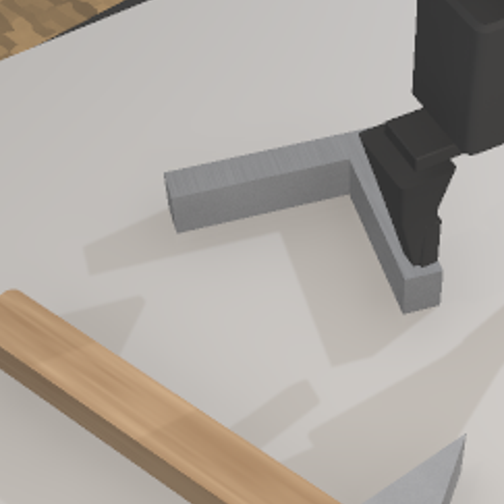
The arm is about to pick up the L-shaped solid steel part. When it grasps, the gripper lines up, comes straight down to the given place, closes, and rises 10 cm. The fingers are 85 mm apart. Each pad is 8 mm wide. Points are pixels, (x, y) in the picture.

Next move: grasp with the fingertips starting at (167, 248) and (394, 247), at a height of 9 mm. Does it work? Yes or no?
No
